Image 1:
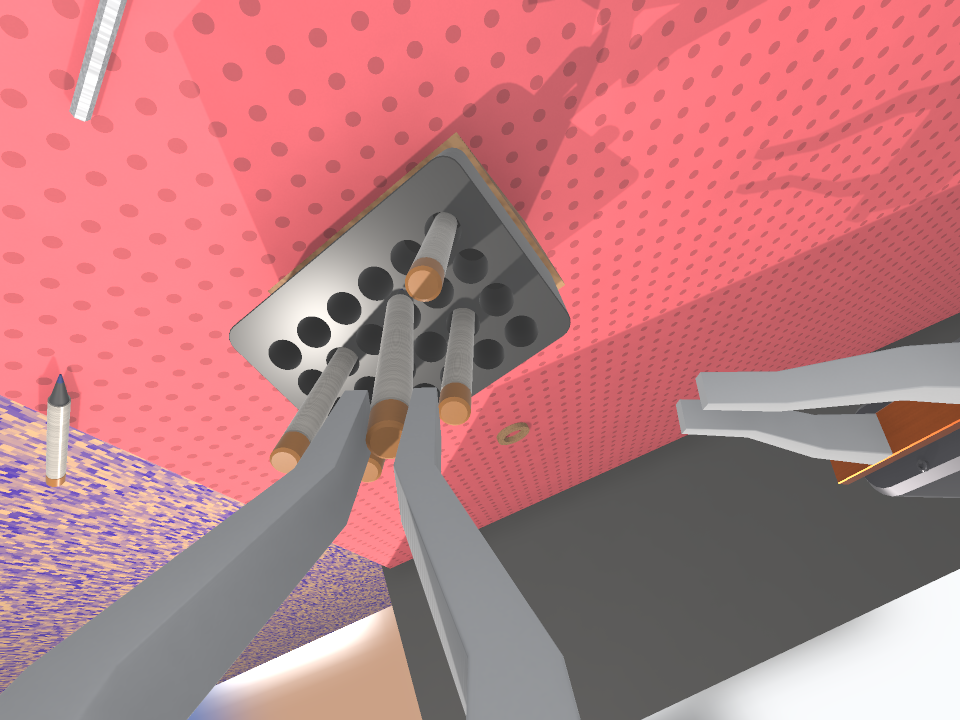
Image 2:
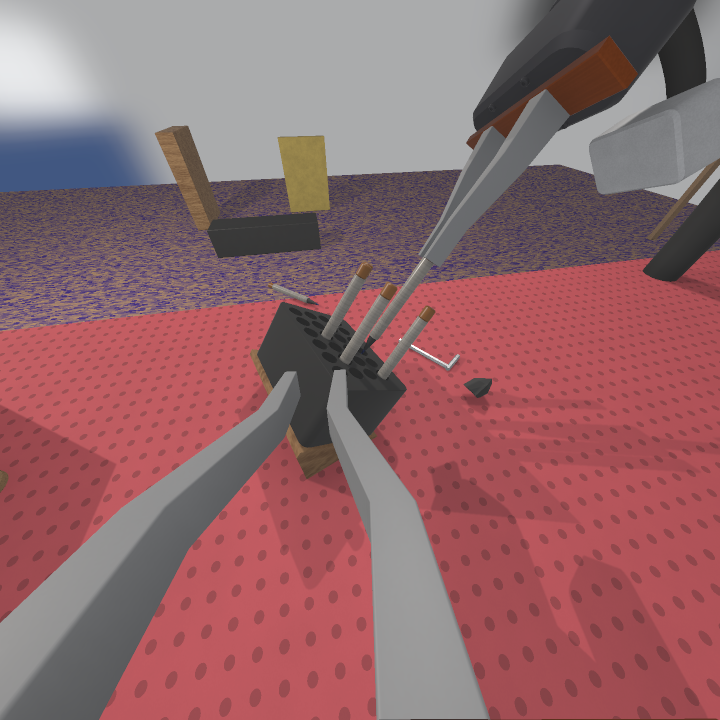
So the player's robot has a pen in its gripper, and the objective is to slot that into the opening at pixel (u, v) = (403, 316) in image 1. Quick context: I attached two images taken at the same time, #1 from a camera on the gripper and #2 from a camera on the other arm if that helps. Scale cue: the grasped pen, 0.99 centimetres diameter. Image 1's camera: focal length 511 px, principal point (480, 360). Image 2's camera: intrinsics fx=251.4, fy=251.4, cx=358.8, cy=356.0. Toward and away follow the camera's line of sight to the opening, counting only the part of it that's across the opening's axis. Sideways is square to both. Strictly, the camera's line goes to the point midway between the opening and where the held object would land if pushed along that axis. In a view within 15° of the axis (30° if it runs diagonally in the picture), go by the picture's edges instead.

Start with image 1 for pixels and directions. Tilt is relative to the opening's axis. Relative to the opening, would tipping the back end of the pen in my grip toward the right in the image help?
No
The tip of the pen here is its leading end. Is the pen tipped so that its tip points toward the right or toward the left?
Its tip points toward the left.
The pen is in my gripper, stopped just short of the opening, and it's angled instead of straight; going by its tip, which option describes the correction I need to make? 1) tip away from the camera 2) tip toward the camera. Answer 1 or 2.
2
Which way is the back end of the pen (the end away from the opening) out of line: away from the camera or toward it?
Toward it
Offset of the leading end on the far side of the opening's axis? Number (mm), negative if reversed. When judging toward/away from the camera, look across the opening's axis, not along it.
-11.2
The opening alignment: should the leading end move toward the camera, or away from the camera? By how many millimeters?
away, 11.2 mm
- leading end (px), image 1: (401, 289)
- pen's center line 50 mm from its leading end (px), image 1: (398, 334)
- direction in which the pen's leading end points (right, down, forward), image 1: [-0.11, -0.42, 0.90]
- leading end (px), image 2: (361, 353)
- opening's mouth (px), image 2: (349, 349)
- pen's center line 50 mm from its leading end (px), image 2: (391, 312)
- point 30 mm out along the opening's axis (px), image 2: (365, 323)
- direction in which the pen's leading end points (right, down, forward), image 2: [-0.51, 0.72, 0.47]
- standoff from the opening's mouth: 1.9 mm
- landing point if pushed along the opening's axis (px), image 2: (360, 355)
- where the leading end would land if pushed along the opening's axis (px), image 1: (402, 288)
